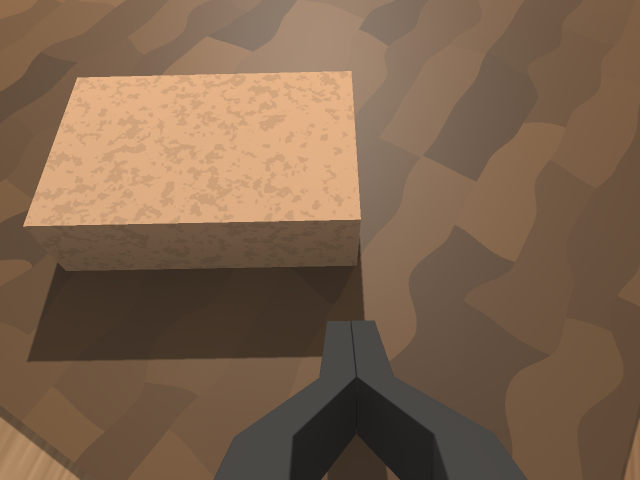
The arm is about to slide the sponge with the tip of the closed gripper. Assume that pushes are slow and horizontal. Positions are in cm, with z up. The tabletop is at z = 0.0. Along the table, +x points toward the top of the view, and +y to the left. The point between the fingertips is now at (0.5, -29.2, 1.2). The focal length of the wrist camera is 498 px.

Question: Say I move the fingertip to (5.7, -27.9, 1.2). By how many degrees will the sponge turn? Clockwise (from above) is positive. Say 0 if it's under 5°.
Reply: -16

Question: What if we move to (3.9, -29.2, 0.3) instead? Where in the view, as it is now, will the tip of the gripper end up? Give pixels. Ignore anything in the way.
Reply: (346, 259)

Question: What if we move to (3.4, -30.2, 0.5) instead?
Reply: (377, 269)

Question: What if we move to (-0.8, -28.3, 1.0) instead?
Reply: (321, 397)
